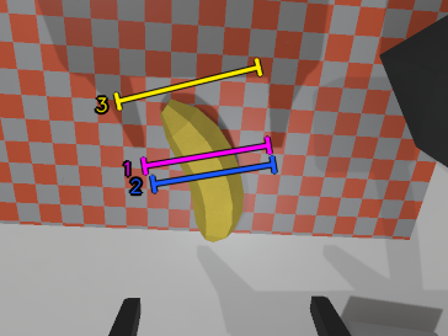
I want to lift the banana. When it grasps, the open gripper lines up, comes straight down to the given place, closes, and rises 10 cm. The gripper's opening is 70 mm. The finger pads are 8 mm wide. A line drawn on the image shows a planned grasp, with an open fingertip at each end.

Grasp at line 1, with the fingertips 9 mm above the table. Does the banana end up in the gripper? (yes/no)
yes
